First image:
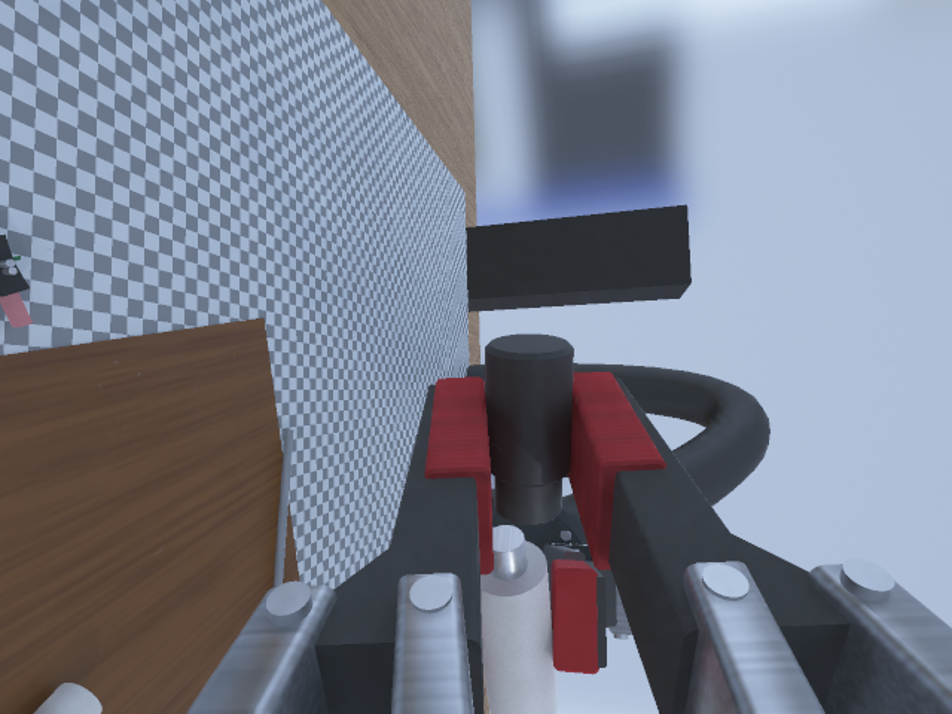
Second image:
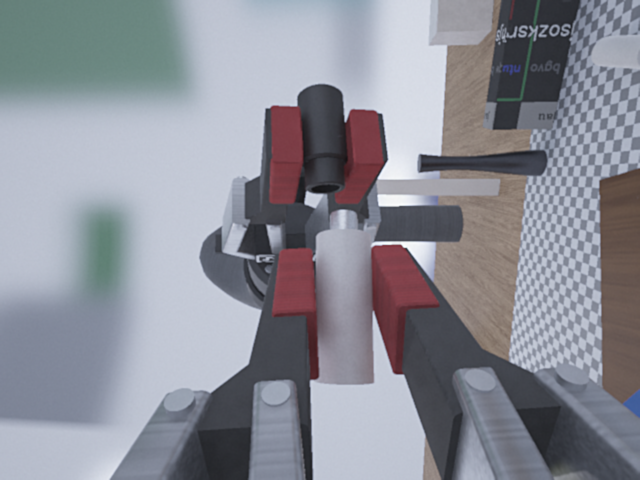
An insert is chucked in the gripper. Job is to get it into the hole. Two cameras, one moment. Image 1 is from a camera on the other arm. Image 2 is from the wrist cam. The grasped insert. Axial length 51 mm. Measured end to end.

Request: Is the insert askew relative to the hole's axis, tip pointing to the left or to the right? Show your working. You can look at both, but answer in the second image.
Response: Tip at (343, 214)
50 mm back along its center line: (343, 377)
If it were straight, that would be at (354, 373)
The difference has a component of 11.3 px to the left
At about 3.37 px/mm, that's 11.3 / 3.37 = 3.4 mm
Its rear end leans asin(3.4 / 50) = 4° that way, so its tip points to the right
So: Right
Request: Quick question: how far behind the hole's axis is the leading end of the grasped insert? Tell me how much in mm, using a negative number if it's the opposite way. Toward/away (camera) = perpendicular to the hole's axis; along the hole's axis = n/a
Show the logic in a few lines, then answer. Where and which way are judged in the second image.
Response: Tip at (343, 214), hole at (325, 189)
Gap along the axis ≈ 10.0 mm
Pushed straight in, it lands at (341, 185)
Its miss has a component of 2.8 px toward the viewer
Scale that way ≈ 0.91 px/mm
Offset = 2.8 / 0.91 = 3.1 mm
So: -3.1
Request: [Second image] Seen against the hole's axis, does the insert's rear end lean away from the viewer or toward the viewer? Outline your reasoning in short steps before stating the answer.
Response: If it were straight, the insert would be seen about 77° from end-on
It's seen about 70° from end-on
Its rear end leans 77 - 70 = 7° toward the viewer, so its tip points away from the viewer
So: Toward
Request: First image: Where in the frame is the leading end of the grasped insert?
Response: (504, 537)
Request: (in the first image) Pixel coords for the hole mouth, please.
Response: (528, 507)
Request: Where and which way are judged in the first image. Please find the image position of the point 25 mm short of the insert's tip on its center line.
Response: (514, 623)
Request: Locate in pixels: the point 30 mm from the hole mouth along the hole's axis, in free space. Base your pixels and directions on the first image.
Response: (527, 627)
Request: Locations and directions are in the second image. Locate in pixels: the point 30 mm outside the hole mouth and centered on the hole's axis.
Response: (331, 277)
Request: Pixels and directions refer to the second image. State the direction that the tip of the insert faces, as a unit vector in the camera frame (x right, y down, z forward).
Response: [0.02, -0.96, 0.27]
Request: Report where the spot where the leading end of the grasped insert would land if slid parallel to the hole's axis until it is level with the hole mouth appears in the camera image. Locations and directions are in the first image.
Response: (504, 496)
